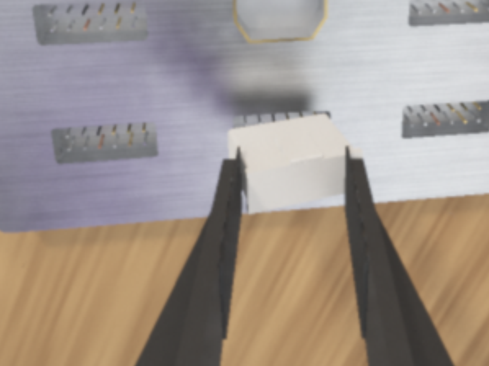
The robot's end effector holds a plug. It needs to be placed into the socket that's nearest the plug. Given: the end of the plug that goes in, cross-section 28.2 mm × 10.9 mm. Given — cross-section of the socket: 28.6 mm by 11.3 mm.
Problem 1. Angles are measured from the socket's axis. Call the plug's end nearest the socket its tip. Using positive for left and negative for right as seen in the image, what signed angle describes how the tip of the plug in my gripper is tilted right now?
11°
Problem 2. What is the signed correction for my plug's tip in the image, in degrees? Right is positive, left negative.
11°
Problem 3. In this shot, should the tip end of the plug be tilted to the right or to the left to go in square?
It should be tilted to the right.
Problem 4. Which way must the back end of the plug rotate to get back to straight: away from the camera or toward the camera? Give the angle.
Toward the camera, 3°
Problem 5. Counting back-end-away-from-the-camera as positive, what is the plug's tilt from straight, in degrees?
3 degrees
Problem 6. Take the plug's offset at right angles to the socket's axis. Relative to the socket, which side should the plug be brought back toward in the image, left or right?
Right
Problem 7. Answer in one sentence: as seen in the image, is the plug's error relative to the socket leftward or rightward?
Its error is leftward.
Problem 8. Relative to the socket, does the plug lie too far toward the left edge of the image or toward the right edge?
It lies too far toward the left edge.
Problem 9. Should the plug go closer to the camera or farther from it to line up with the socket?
Farther
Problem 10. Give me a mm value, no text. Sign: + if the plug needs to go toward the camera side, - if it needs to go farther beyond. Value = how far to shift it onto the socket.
-4
